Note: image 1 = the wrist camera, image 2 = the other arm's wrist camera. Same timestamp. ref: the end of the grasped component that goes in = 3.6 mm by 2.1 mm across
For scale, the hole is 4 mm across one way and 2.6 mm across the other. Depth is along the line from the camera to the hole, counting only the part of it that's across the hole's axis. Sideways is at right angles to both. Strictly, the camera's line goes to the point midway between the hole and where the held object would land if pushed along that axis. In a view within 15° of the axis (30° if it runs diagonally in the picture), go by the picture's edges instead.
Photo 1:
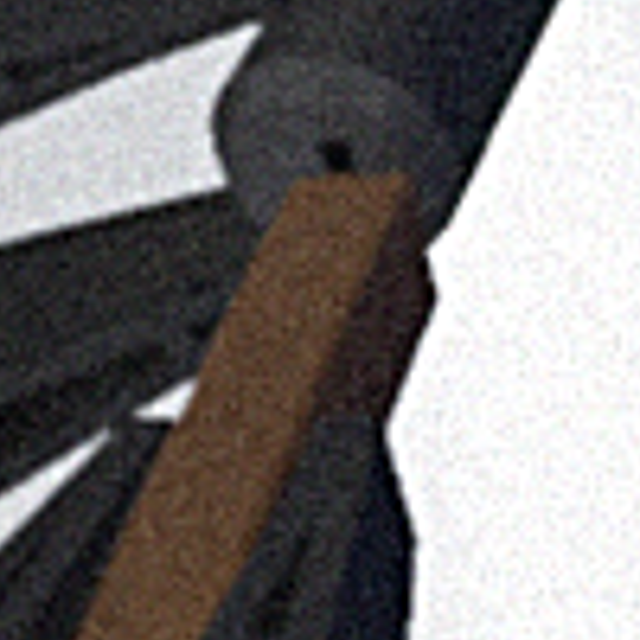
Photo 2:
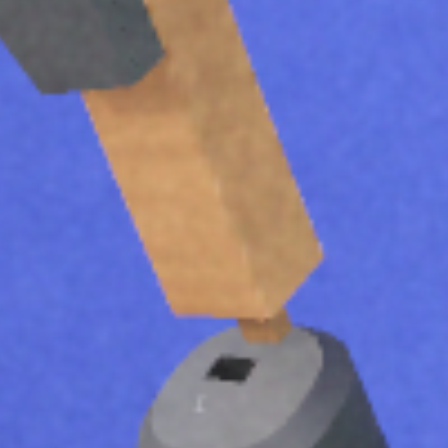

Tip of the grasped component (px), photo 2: (269, 335)
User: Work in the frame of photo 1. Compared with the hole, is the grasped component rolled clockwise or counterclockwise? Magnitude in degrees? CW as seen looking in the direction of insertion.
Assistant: Hard to tell from this view: probably between 34° clockwise and 5° counterclockwise. I'd look again from closer, or from another side.
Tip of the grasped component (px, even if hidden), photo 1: (388, 199)
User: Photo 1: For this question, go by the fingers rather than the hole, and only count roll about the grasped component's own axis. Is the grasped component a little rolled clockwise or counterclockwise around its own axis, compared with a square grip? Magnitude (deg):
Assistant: Unclear from this view: probably between 6° clockwise and 34° counterclockwise. A closer look or another angle would help.
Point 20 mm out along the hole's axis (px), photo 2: (141, 170)
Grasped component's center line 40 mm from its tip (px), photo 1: (202, 622)
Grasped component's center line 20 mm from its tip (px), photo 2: (181, 120)
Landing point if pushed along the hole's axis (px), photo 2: (273, 343)
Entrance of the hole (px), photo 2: (231, 369)
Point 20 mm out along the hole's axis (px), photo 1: (231, 369)
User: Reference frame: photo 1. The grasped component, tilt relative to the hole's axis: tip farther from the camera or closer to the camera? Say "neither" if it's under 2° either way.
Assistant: Farther
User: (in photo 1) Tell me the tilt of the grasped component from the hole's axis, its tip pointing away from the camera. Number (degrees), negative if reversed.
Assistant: 7
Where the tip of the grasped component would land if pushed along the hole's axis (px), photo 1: (392, 190)
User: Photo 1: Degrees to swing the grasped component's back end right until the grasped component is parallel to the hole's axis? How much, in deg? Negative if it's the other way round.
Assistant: -1
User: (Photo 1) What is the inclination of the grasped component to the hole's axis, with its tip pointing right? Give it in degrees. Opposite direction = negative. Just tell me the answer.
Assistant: -1
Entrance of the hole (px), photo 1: (339, 164)
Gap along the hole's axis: 1 mm
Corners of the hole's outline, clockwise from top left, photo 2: (220, 355), (258, 360), (242, 383), (204, 377)
